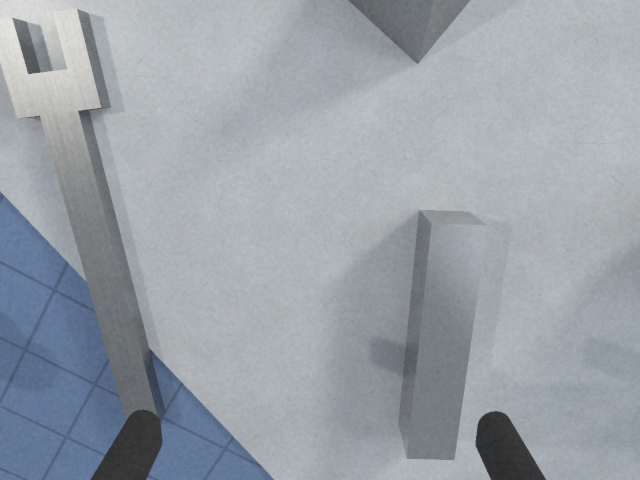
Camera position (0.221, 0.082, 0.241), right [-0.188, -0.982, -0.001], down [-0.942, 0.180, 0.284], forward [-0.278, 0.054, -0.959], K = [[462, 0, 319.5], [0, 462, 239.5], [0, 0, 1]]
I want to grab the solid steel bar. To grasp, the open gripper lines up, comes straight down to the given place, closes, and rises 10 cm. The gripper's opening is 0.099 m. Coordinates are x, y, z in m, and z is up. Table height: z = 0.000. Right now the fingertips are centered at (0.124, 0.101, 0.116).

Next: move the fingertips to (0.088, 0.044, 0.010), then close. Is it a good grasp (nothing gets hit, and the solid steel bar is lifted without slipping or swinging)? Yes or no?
Yes

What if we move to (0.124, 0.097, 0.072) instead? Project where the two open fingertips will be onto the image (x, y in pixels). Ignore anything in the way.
(209, 353) and (450, 354)

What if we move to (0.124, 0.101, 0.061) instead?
(205, 342) and (433, 343)

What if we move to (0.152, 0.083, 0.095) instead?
(213, 310) and (502, 311)

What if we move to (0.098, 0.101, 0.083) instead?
(208, 425) and (454, 426)

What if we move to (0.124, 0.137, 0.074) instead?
(113, 371) and (354, 372)
